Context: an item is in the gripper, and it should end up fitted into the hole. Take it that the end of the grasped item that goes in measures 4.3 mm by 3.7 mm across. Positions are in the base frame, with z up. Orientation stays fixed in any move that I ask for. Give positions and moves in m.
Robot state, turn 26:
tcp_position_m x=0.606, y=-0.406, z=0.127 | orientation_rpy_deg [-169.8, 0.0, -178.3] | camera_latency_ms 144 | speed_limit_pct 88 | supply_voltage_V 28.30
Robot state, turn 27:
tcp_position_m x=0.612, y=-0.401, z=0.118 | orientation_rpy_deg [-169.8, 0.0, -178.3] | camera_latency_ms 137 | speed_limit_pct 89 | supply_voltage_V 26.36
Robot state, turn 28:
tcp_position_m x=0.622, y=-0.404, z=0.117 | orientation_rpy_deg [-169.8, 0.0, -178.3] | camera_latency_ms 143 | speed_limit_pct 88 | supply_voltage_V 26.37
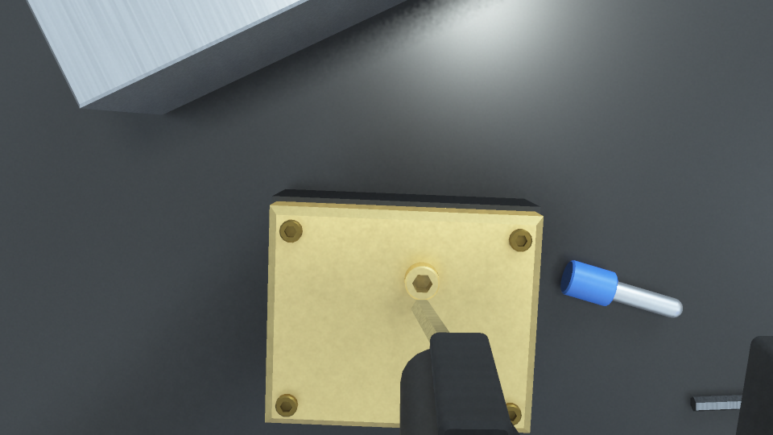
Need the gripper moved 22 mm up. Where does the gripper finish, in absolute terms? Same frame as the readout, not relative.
x=0.622, y=-0.404, z=0.139

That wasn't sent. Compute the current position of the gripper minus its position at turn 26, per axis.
x=0.016, y=0.002, z=-0.010

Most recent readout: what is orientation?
[-169.8, 0.0, -178.3]
